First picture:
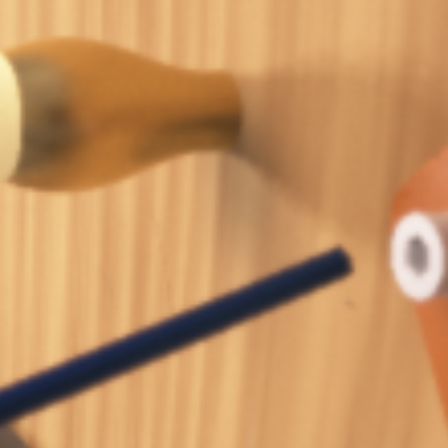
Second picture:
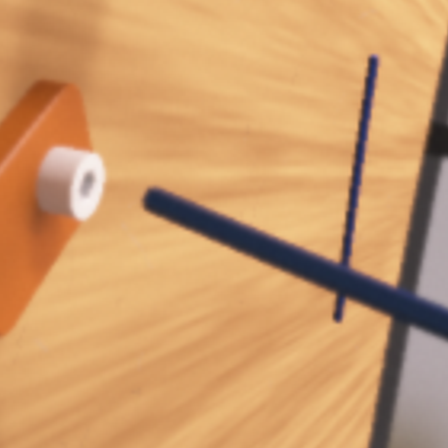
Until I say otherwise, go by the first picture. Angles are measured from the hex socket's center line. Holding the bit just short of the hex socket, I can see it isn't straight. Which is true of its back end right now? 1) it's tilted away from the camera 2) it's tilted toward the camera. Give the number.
2
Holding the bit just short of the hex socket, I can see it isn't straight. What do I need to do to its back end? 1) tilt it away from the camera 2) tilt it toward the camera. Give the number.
1
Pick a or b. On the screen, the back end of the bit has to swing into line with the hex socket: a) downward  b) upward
b
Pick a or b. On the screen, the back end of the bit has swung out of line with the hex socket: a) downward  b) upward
a
